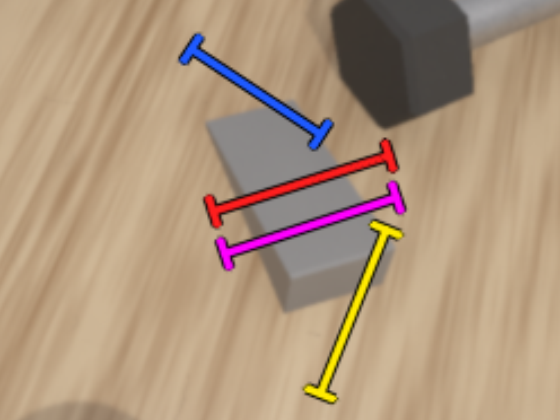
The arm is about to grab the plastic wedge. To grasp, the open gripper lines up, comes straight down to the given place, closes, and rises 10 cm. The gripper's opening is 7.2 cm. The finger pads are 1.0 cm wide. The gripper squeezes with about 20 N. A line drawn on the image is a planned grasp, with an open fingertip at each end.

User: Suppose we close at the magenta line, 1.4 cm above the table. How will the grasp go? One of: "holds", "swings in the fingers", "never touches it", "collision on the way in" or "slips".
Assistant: holds
